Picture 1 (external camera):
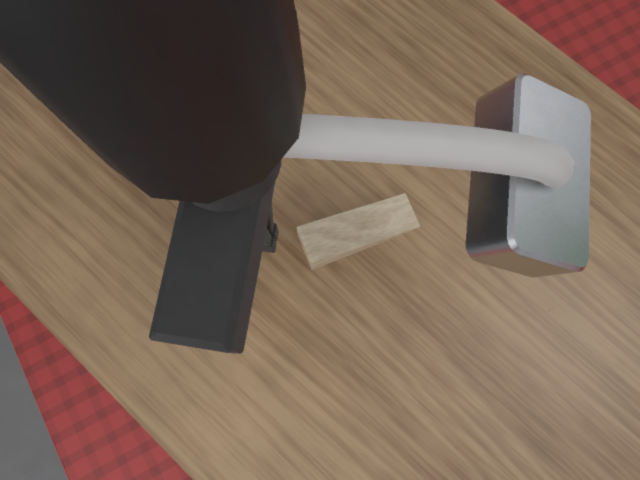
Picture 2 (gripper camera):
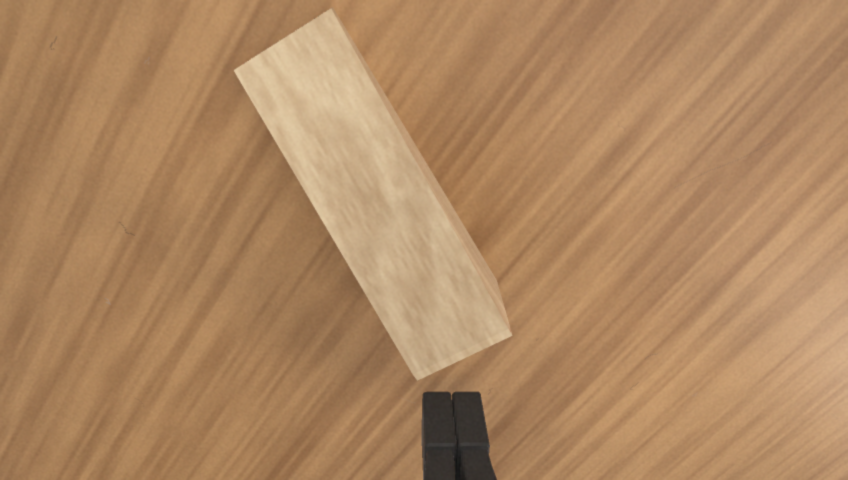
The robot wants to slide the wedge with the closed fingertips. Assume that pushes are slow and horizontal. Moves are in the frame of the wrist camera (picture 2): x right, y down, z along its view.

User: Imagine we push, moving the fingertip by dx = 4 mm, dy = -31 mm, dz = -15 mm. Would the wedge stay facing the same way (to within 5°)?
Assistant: No.

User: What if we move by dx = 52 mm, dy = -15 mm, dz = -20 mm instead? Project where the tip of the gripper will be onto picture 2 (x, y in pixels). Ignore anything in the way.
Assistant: (694, 375)

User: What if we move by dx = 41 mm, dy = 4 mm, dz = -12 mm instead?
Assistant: (630, 446)
